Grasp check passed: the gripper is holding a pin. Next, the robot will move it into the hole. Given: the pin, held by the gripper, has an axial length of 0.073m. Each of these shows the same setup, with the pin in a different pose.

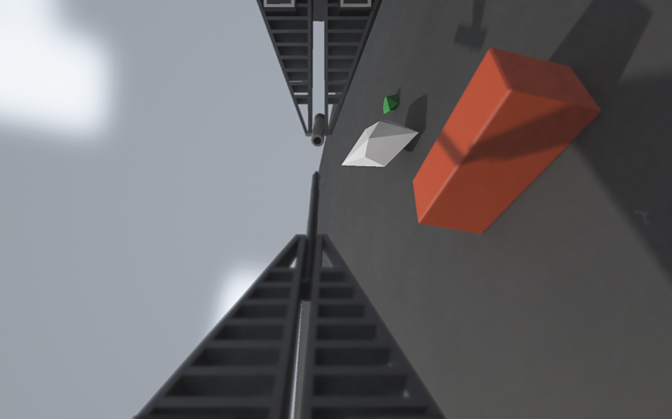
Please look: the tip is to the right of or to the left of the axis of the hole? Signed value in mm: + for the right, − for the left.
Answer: 1.2
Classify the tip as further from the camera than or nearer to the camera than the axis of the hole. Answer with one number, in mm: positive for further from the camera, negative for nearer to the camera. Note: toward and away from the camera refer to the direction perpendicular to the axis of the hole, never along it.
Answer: 6.8
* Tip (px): (316, 171)
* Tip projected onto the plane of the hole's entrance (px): (318, 154)
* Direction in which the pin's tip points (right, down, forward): [-0.01, -0.54, 0.84]

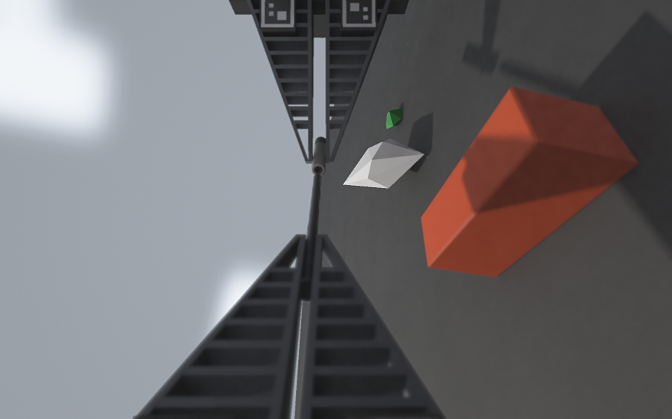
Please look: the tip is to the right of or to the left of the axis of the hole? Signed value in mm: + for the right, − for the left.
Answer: 0.0
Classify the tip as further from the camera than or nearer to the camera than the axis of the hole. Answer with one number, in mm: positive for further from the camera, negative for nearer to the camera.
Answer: 0.0
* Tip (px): (318, 172)
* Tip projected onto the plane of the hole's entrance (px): (318, 170)
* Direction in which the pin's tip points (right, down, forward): [0.00, -0.53, 0.84]

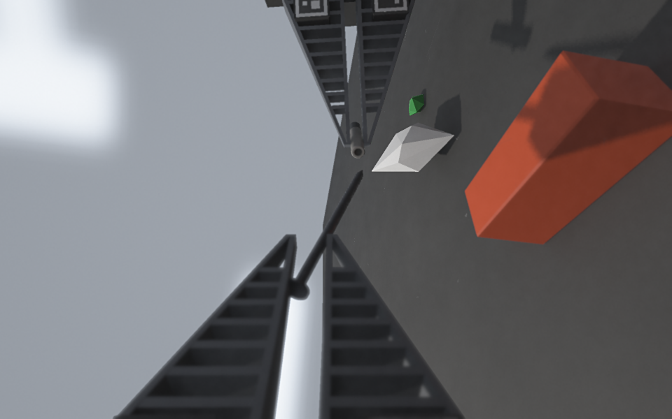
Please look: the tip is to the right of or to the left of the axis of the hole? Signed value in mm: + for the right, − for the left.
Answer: 0.8
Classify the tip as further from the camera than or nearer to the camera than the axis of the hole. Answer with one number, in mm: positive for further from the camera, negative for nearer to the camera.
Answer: 2.8
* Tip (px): (362, 170)
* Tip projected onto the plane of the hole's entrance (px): (360, 157)
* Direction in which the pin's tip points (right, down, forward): [0.31, -0.54, 0.78]

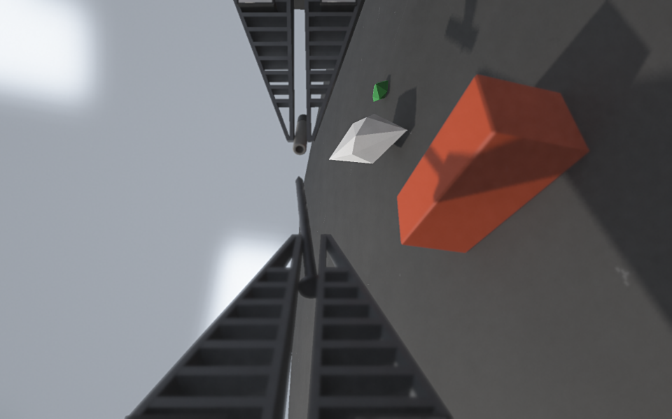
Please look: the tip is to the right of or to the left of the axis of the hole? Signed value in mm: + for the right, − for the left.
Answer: 1.3
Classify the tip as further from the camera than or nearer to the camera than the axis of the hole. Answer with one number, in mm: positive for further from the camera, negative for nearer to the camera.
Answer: 7.4
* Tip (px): (298, 176)
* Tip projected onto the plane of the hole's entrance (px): (300, 163)
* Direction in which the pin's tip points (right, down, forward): [-0.14, -0.50, 0.86]
